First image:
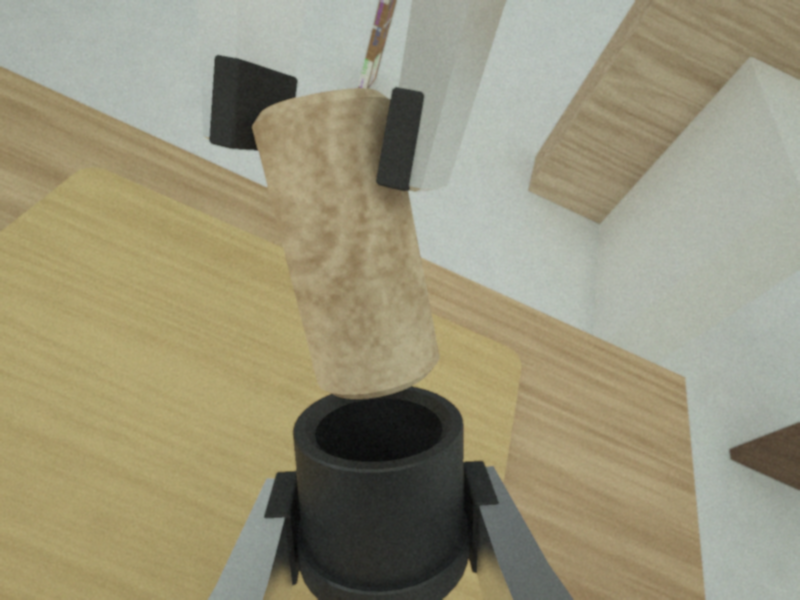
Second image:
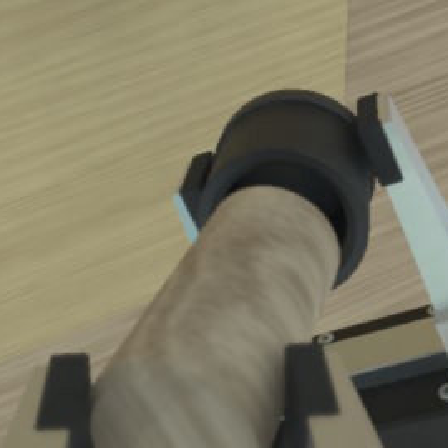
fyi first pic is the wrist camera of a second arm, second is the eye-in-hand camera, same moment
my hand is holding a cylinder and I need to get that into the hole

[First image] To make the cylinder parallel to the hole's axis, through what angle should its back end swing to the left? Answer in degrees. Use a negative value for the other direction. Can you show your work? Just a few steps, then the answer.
Tip at (380, 374)
50 mm back along its center line: (329, 144)
If it were straight, that would be at (370, 139)
The difference has a component of 41.3 px to the left
At about 5.06 px/mm, that's 41.3 / 5.06 = 8.2 mm
Its back end leans asin(8.2 / 50) = 9° that way, so its tip points to the right
Answer: -9
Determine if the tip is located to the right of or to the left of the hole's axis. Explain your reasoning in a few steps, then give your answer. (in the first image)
Tip at (380, 374), hole at (378, 419)
Gap along the axis ≈ 10.0 mm
Pushed straight in, it lands at (381, 414)
Its miss has a component of 3.4 px to the right
Scale that way ≈ 4.41 px/mm
Offset = 3.4 / 4.41 = 0.8 mm
Answer: right
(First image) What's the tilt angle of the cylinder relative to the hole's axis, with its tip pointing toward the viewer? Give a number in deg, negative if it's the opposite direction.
+2
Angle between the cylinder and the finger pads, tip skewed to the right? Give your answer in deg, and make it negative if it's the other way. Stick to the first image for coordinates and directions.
+23
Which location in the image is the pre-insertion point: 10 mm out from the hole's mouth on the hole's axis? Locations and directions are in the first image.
(376, 378)
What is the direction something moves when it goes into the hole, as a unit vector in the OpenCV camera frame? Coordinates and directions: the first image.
[0.03, 0.96, 0.26]
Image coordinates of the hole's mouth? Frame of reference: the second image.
(281, 228)
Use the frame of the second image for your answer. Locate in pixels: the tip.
(275, 242)
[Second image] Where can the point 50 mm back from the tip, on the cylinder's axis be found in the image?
(184, 413)
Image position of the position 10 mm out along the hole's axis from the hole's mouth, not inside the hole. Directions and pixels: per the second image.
(276, 251)
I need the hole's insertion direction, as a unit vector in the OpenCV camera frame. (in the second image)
[0.16, -0.33, 0.93]
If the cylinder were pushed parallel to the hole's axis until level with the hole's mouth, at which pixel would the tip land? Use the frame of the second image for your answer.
(280, 218)
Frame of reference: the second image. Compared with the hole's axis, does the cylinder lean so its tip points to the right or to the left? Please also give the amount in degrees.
right, 9 degrees
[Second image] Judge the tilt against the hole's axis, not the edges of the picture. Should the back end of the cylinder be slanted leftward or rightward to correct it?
It should be slanted rightward.
